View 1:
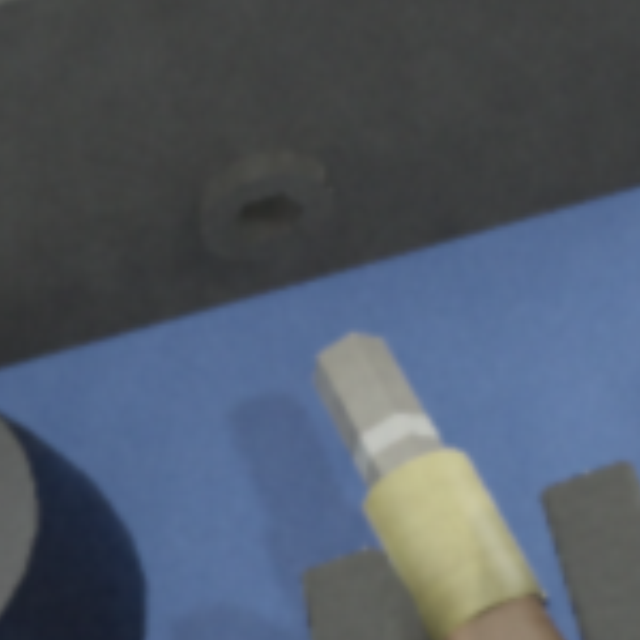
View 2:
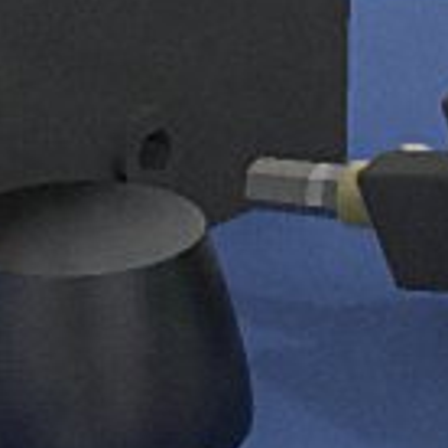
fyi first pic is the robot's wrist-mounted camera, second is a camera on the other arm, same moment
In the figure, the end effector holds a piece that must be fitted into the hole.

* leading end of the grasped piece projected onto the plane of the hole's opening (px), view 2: [172, 159]
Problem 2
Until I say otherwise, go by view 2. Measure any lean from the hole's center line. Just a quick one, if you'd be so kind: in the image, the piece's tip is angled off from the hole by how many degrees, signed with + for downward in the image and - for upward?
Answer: +8.4°
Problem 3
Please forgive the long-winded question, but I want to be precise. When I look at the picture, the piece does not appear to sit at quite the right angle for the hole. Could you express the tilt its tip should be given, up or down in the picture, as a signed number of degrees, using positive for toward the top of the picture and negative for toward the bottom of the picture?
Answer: +8.4°
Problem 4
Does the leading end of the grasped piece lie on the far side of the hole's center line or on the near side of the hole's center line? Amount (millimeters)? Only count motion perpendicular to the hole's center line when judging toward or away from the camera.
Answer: far side, 5.0 mm
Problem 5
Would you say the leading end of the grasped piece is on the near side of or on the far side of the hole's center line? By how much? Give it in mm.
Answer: far side, 5.0 mm
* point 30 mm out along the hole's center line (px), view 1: [328, 439]
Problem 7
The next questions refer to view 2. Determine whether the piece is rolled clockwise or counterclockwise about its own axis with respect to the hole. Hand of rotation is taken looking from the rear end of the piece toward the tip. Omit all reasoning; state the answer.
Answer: counterclockwise
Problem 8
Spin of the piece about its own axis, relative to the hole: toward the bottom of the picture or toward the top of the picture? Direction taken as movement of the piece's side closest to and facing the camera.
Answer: down
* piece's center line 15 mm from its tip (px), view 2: [334, 192]
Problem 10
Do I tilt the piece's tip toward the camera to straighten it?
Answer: No.
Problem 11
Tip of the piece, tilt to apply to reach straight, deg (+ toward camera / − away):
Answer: -6.7°
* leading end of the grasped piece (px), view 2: [256, 183]
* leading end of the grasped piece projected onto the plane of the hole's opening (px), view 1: [305, 219]
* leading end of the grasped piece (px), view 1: [345, 358]
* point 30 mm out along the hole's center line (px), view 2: [289, 191]
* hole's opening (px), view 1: [266, 218]
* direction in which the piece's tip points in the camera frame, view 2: [-0.86, -0.12, 0.50]
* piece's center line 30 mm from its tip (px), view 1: [463, 574]
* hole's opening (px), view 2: [155, 153]
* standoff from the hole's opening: 19.4 mm
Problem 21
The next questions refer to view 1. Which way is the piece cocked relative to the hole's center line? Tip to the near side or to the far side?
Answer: far side
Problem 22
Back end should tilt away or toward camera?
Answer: away
